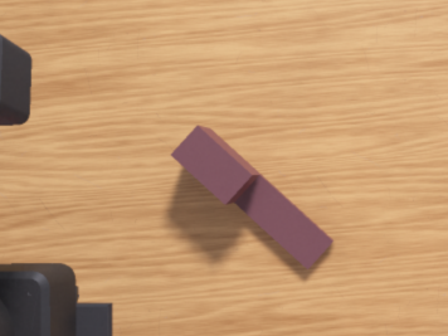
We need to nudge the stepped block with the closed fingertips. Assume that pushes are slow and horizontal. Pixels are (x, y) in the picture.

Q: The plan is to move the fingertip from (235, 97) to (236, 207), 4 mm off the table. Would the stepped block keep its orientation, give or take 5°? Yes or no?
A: No
